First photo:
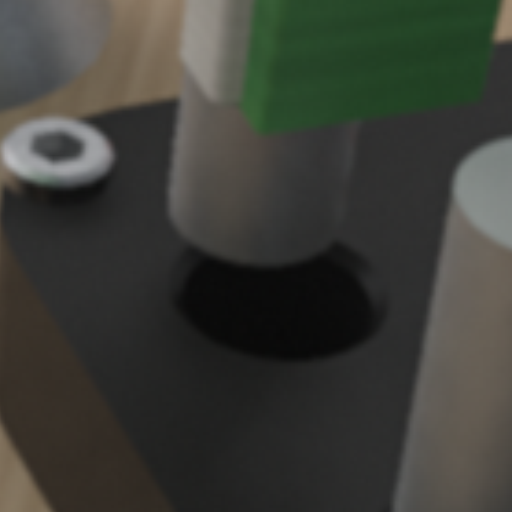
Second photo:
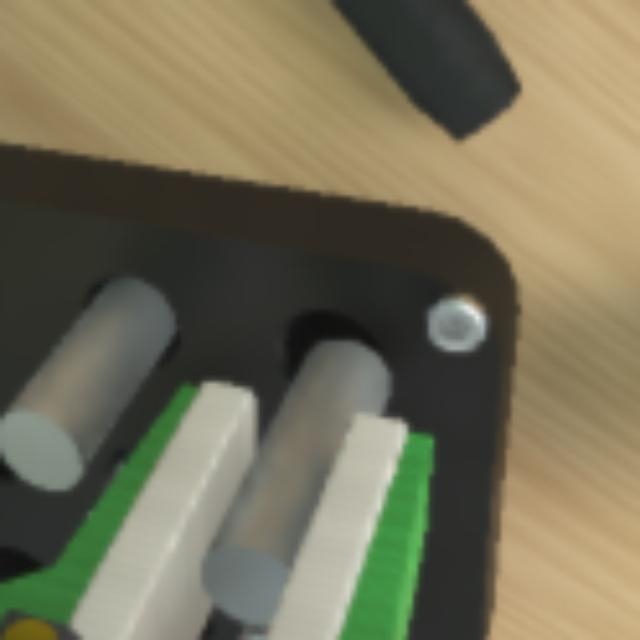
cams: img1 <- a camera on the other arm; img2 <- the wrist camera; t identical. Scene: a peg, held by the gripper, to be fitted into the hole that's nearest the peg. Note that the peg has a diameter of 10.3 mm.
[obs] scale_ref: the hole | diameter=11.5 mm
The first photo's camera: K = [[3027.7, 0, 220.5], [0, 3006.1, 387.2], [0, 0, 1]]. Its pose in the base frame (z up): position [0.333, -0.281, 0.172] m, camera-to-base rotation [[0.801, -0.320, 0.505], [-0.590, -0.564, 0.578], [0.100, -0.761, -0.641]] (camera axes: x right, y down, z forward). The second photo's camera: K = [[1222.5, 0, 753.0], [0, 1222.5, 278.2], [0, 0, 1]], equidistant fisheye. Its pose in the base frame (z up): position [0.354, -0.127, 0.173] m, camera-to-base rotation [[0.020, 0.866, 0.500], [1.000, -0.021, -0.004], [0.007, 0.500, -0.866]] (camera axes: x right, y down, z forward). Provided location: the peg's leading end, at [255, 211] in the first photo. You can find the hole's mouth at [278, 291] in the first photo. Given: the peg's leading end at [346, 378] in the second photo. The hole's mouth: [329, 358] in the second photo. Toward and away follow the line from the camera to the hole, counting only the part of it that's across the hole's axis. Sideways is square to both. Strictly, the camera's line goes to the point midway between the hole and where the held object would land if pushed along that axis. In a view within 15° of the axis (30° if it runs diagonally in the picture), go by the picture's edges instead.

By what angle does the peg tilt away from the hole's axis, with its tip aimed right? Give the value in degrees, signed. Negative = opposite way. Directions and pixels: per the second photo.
0

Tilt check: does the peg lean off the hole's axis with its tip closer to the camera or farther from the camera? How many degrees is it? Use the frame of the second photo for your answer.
0°

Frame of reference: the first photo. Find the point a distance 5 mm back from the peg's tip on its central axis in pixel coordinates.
[264, 143]

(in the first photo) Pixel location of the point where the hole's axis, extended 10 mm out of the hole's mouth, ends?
[298, 155]

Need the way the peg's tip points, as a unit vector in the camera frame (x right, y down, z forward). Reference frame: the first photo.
[-0.11, 0.76, 0.65]

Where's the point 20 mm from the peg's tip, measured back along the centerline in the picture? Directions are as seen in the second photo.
[293, 492]

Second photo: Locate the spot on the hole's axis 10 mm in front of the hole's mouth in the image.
[304, 409]

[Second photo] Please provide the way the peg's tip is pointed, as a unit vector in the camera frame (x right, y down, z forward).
[0.00, -0.50, 0.87]

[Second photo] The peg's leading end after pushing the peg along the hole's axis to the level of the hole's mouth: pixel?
[355, 359]

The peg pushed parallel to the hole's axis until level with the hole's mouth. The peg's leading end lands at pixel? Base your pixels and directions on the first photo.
[248, 261]

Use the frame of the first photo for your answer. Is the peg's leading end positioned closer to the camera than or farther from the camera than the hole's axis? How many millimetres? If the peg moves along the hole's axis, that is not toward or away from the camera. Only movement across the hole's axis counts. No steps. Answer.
2.5 mm farther

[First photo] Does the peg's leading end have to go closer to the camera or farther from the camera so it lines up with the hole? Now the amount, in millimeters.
2.5 mm closer
